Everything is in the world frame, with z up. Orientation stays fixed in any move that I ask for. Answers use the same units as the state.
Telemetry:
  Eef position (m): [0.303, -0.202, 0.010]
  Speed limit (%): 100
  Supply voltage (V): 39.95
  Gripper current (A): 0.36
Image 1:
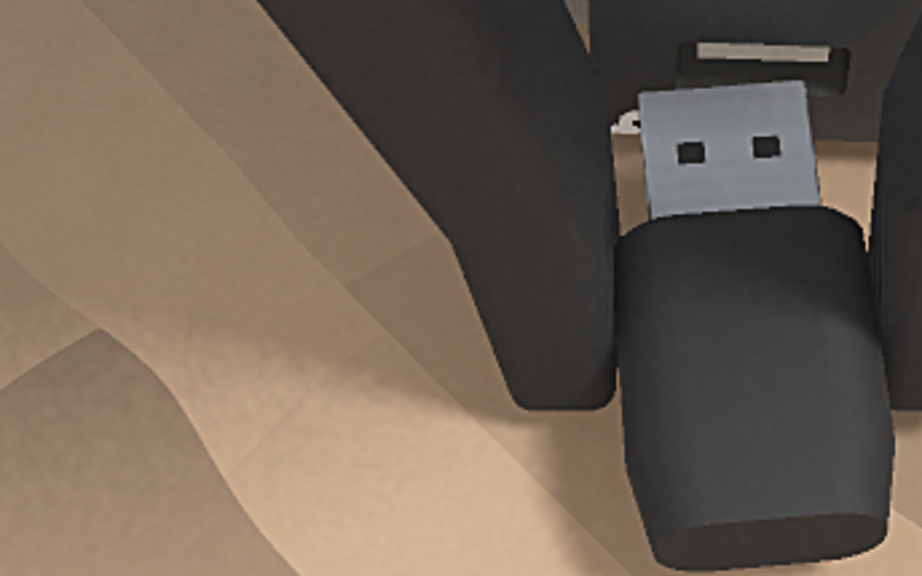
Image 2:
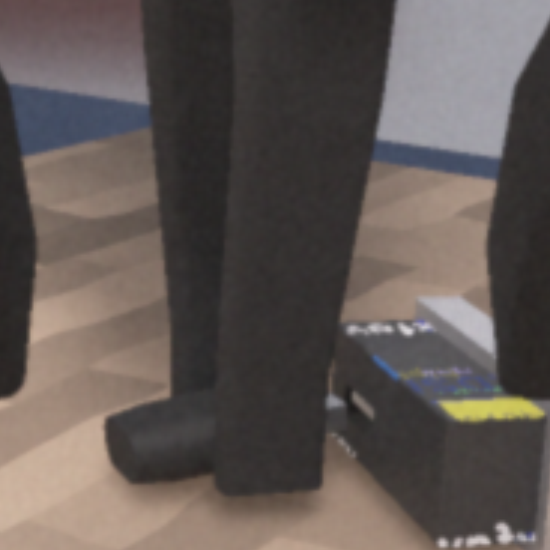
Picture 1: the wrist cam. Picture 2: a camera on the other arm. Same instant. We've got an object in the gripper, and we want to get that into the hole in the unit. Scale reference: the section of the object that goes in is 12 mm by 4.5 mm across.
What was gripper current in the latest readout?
0.36 A
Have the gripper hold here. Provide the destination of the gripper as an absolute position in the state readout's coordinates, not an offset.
[0.303, -0.202, 0.010]
